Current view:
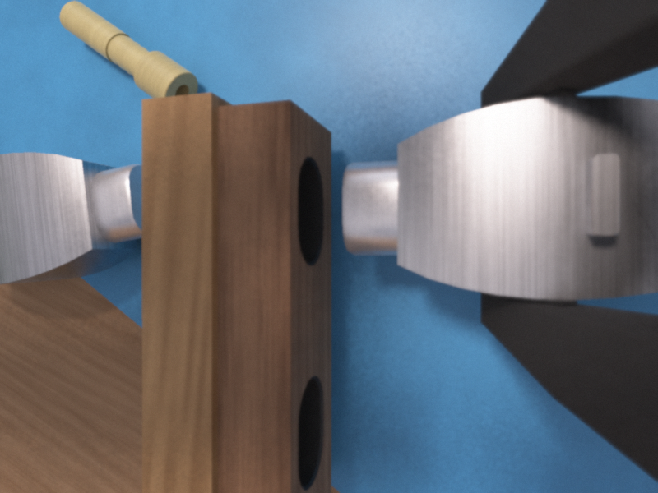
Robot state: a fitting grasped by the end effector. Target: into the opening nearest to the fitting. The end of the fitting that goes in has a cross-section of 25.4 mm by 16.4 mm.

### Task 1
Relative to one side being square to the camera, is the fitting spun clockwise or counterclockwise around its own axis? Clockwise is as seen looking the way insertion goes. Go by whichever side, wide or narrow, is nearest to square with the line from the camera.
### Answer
Clockwise
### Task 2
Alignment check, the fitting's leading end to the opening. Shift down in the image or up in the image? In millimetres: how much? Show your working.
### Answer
Tip at (350, 209), opening at (311, 211)
Gap along the axis ≈ 10.7 mm
Pushed straight in, it lands at (313, 209)
Its miss has a component of 1.7 px up in the image
Scale that way ≈ 3.55 px/mm
Offset = 1.7 / 3.55 = 0.5 mm
So: Down, 0.5 mm
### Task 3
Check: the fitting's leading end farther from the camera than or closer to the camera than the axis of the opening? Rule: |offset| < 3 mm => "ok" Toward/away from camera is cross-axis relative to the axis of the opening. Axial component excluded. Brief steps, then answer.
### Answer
Tip at (350, 209), opening at (311, 211)
Gap along the axis ≈ 10.7 mm
Pushed straight in, it lands at (313, 209)
Its miss has a component of 2.0 px farther from the camera
Scale that way ≈ 1.17 px/mm
Offset = 2.0 / 1.17 = 1.7 mm
So: ok
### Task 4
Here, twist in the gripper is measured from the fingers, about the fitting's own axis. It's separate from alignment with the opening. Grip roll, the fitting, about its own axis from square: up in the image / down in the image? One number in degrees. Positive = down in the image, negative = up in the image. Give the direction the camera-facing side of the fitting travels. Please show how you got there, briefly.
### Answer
Across its tip, its midline runs from (350, 166) to (350, 252)
Square in the fingers, that would run from (350, 166) to (350, 252)
So it's rolled about 0°
So: 0
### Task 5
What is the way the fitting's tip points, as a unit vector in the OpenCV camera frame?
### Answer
[-0.96, 0.00, 0.27]
